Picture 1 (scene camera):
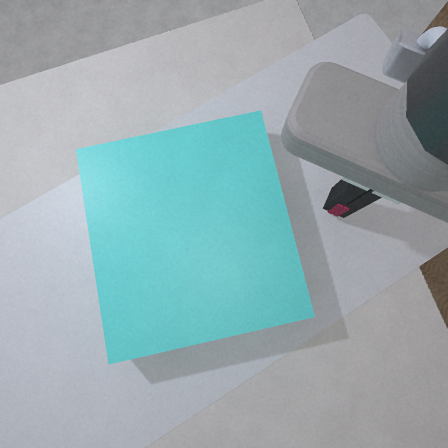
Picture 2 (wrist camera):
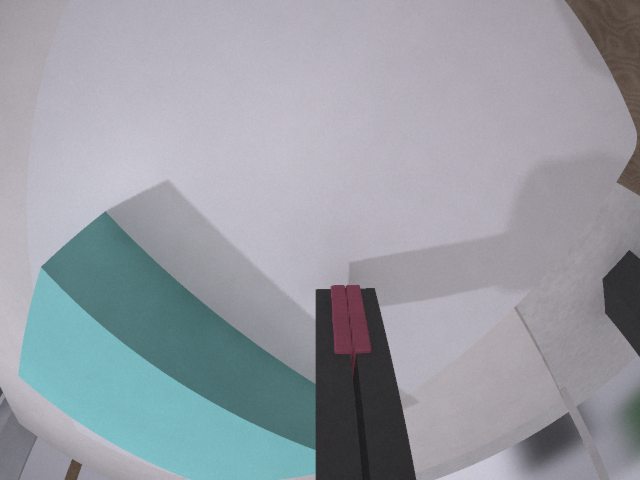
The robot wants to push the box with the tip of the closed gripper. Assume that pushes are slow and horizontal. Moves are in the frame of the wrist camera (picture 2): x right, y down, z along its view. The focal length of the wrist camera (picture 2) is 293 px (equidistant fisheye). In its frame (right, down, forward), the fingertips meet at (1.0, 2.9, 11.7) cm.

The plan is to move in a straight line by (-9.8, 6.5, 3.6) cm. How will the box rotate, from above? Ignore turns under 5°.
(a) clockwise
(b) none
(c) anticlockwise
b
